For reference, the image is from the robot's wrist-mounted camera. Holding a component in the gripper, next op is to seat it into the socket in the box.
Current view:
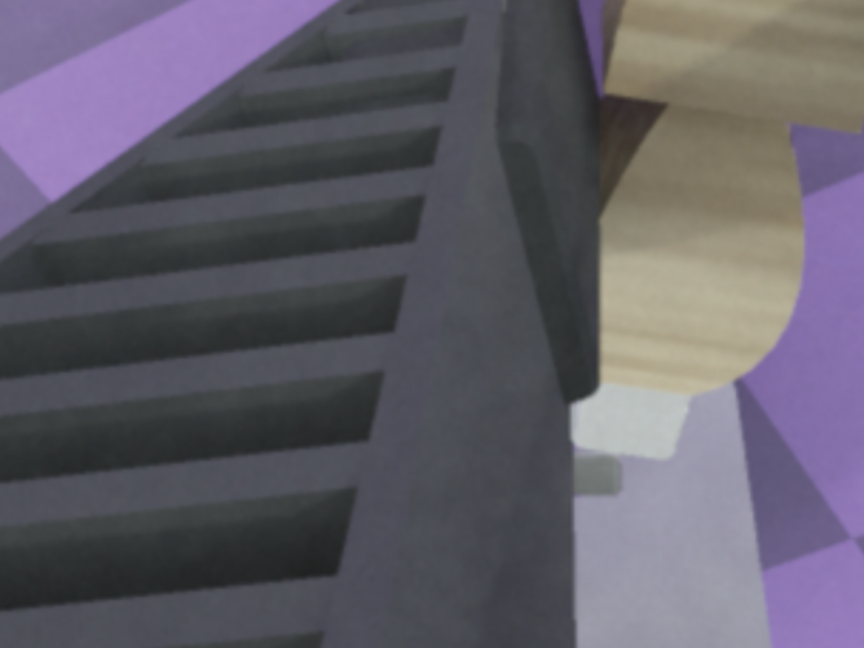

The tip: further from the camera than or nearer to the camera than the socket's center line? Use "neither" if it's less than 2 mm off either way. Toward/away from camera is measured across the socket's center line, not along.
nearer
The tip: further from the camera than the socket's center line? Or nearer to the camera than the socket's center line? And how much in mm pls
nearer, 4 mm
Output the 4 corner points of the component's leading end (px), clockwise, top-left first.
[571, 408], [670, 422], [673, 461], [570, 447]
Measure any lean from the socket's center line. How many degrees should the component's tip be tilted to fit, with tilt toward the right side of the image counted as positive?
11°
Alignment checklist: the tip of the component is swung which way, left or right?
left
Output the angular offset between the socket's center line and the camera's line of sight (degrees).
40°
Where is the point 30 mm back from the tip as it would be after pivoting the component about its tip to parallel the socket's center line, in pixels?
[630, 65]
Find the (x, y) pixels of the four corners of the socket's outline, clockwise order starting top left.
[522, 453], [619, 452], [622, 492], [522, 494]
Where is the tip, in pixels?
[621, 434]
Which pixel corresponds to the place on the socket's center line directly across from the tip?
[571, 383]
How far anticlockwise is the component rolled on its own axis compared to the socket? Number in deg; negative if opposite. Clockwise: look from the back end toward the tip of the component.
-2
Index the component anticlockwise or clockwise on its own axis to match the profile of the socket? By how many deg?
anticlockwise, 2°
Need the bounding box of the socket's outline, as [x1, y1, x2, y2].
[522, 452, 622, 494]
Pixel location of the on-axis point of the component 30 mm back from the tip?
[726, 69]
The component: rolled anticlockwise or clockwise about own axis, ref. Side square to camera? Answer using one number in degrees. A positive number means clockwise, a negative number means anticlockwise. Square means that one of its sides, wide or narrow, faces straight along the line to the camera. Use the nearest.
-14
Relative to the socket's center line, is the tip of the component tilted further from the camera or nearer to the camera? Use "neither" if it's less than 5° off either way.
neither
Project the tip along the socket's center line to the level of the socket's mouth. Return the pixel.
[619, 525]
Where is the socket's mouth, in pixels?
[571, 473]
